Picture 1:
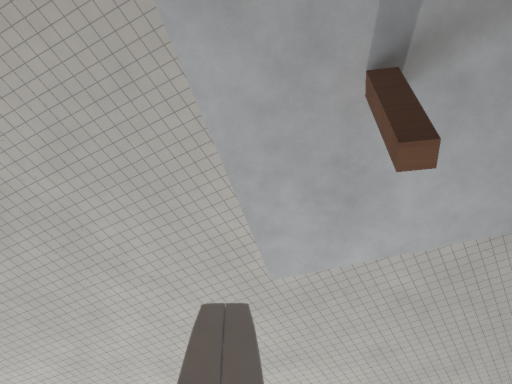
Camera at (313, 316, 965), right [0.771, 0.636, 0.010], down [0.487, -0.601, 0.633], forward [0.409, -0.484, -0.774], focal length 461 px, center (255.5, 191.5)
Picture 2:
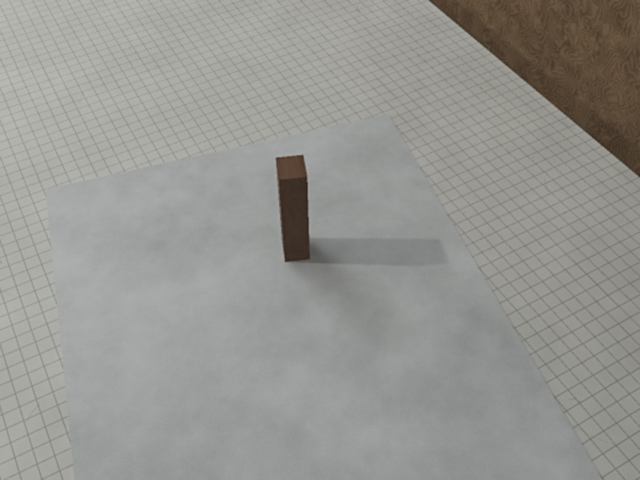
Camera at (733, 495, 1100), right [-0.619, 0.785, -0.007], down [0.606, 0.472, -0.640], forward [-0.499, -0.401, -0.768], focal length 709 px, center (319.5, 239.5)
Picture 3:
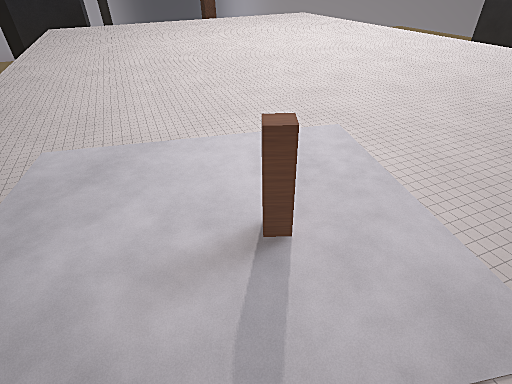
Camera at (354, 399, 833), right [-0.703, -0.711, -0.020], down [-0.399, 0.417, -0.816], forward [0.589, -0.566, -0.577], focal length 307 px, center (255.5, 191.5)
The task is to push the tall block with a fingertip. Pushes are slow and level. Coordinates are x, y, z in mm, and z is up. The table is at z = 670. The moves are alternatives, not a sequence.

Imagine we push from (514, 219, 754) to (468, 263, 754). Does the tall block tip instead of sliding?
Yes

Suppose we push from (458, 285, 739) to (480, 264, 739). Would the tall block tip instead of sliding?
Yes.
